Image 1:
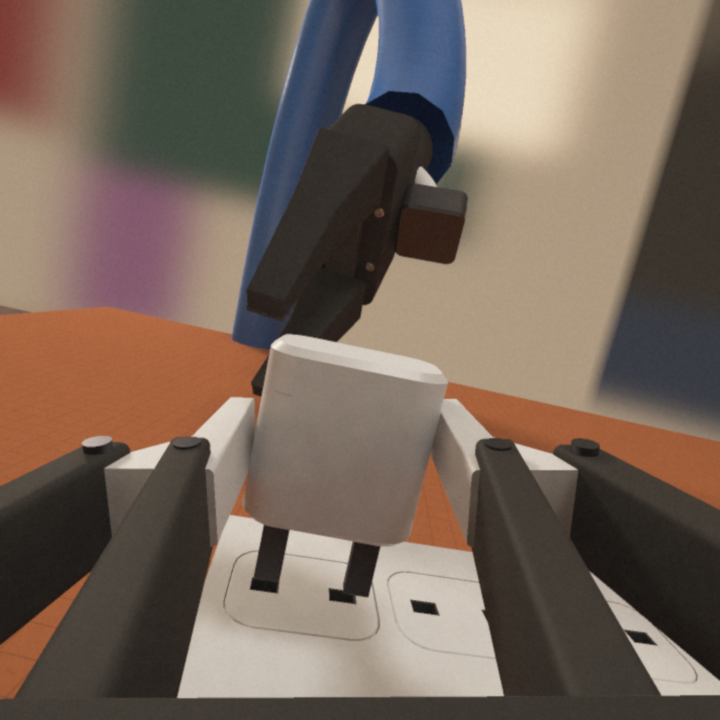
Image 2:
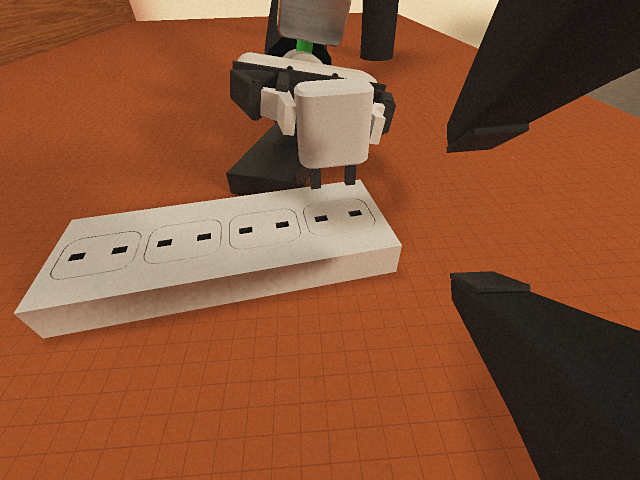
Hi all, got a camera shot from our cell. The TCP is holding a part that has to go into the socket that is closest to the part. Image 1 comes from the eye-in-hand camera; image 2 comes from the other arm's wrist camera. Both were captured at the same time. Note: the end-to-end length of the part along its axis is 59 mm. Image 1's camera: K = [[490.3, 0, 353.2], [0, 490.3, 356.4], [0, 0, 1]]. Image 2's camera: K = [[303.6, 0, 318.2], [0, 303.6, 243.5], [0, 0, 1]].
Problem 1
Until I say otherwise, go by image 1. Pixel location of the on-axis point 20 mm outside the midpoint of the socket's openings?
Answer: (317, 525)

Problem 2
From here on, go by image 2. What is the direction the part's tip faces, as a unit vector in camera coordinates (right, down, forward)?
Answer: [0.02, 0.74, 0.67]

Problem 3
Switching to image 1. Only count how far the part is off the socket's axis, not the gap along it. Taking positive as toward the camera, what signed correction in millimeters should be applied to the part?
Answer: -15.0 mm

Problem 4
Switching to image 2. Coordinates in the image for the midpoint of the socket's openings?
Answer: (338, 215)

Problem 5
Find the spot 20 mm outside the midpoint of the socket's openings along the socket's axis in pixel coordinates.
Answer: (338, 188)

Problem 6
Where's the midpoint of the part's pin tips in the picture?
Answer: (332, 185)

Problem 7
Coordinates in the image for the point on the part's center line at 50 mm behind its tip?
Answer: (333, 102)

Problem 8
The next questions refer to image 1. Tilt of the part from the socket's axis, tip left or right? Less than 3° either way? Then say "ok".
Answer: ok

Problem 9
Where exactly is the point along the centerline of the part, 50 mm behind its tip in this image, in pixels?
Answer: (353, 389)

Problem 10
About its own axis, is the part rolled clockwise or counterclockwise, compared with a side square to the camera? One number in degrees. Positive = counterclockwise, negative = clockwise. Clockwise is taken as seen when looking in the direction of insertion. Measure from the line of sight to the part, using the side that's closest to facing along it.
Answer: +4

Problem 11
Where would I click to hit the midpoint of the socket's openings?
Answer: (304, 590)

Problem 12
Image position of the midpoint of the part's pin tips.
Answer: (311, 584)

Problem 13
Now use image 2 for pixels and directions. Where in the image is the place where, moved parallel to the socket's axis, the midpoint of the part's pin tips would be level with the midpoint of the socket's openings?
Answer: (332, 202)

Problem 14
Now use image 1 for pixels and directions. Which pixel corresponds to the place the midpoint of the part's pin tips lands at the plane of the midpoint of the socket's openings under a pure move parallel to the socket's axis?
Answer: (301, 629)

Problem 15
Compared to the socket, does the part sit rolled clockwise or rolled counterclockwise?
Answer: Clockwise

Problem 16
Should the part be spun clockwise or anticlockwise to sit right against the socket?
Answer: anticlockwise
